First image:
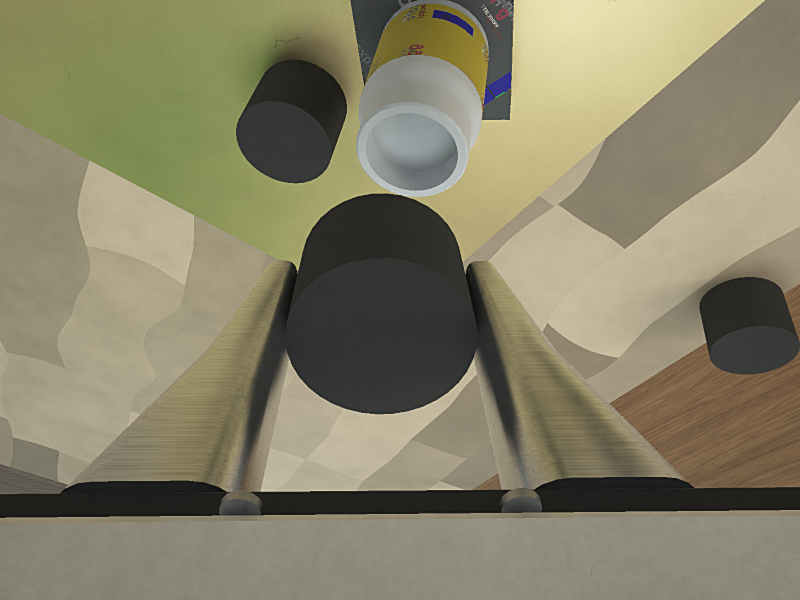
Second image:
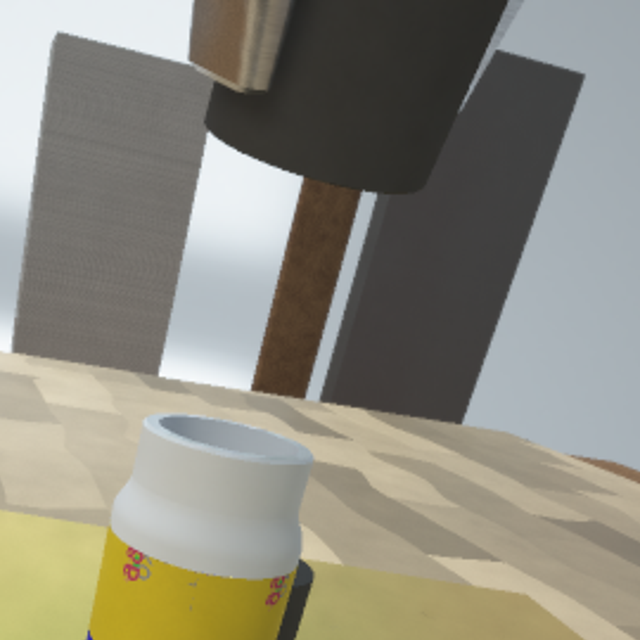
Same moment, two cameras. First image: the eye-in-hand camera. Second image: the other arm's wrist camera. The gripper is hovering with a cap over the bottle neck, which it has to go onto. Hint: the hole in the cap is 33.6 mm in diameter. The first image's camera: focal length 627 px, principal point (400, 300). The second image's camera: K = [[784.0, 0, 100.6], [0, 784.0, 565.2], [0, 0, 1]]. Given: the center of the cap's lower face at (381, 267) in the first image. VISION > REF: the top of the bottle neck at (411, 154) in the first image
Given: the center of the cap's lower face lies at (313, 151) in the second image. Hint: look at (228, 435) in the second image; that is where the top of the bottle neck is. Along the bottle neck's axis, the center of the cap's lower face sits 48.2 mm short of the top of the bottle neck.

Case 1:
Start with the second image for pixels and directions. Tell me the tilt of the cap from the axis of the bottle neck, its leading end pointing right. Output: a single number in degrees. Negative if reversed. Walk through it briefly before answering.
Leading end at (313, 151)
10 mm back along its center line: (338, 82)
If it were straight, that would be at (331, 81)
The difference has a component of 6.6 px right
At about 6.49 px/mm, that's 6.6 / 6.49 = 1.0 mm
Its tail end leans asin(1.0 / 10) = 6° that way, so its leading end points left
=> -6

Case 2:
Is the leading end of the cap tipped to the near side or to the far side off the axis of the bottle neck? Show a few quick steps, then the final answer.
If it were straight, the cap would be seen about 98° from end-on
It's seen about 79° from end-on
Its tail end leans 98 - 79 = 19° to the near side, so its leading end points to the far side
=> Far side

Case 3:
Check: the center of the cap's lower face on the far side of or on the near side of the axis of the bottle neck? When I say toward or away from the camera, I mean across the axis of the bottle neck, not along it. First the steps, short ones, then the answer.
The second image: leading end at (313, 151), bottle neck at (228, 435)
The first image: leading end at (381, 267), bottle neck at (411, 154)
Let g be the gap along the axis, d the offset away from the second image's camera, and s the offset to the right in the second image
s ≈ 2.6 mm
In the second image it looks 47.1 mm out along the axis: 0.98 g + 0.18 d = 47.1
In the first image it looks -1.0 mm across the axis (right is positive): -0.6 d - 0.8 s = -1.0
Solving: g = 48.4 mm, d = -1.8 mm
=> Near side
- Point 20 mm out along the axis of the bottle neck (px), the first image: (401, 199)
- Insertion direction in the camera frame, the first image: [0.15, -0.75, 0.64]
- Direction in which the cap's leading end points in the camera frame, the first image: [-0.02, -0.53, 0.85]
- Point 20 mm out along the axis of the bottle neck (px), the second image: (254, 325)
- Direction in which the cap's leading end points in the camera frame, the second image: [-0.20, 0.73, 0.66]
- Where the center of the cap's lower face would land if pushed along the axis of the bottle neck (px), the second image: (241, 439)
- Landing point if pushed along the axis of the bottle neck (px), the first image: (409, 144)

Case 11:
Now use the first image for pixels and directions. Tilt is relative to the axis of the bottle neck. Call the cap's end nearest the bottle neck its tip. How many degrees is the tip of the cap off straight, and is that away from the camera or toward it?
19°, away from the camera

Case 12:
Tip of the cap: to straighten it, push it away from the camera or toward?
Toward
